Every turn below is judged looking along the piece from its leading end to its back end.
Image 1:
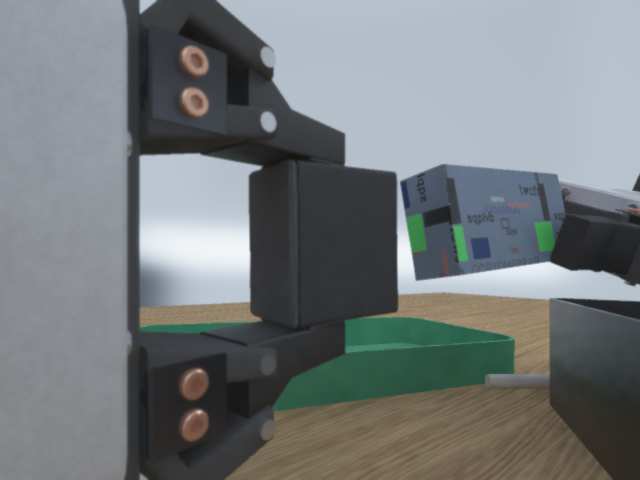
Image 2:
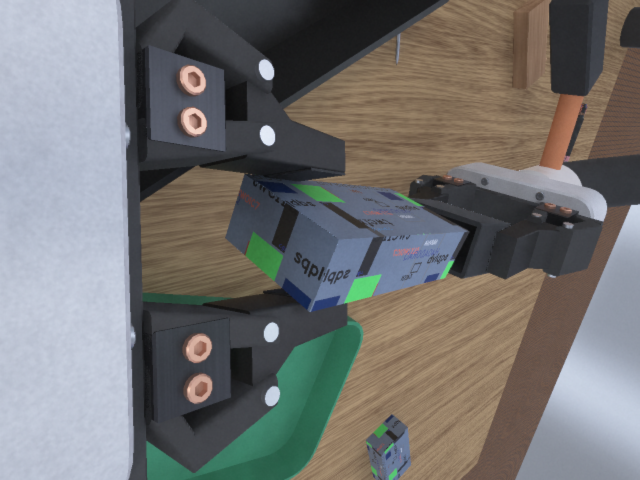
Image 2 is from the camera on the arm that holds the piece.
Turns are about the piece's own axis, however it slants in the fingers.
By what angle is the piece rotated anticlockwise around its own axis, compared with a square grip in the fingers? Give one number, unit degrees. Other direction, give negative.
29

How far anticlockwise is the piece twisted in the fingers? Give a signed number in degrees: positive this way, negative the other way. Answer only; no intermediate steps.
29
